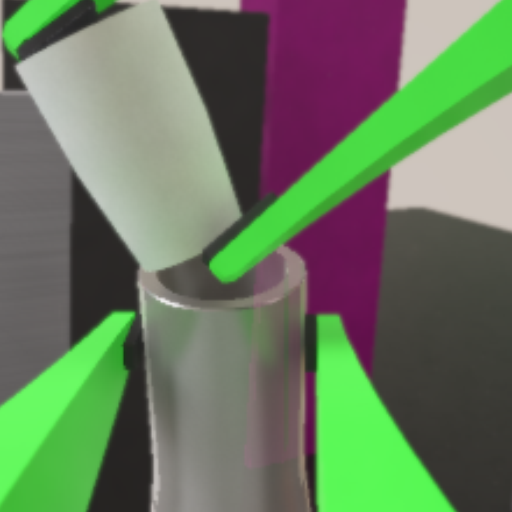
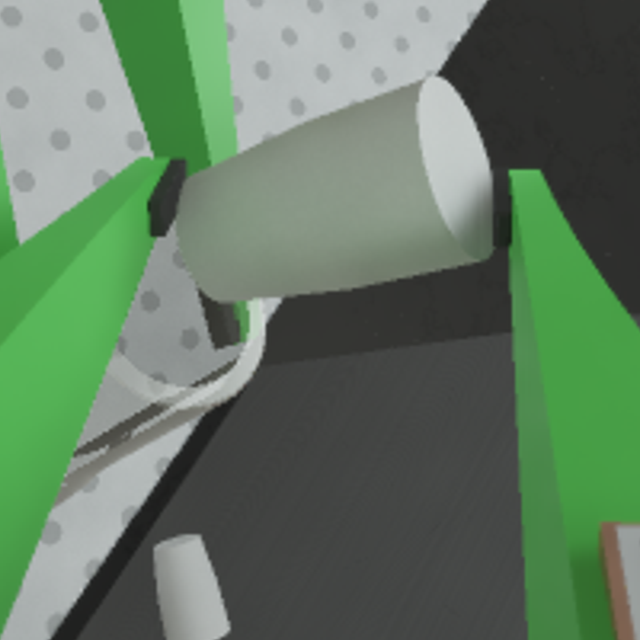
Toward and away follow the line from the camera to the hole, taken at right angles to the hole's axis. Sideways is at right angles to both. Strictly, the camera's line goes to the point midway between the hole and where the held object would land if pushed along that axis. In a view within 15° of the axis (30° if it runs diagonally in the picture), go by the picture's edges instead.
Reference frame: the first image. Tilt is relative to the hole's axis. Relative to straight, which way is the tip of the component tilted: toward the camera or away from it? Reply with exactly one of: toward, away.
toward
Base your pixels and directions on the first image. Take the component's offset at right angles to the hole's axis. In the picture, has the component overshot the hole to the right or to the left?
It has overshot to the left.
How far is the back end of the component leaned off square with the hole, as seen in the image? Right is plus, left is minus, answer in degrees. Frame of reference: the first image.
-24°
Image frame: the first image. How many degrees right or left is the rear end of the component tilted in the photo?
24° left.
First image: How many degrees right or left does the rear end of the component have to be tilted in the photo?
24° right.
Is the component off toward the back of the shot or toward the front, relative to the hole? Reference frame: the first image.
Toward the front
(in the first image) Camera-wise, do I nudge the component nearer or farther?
farther
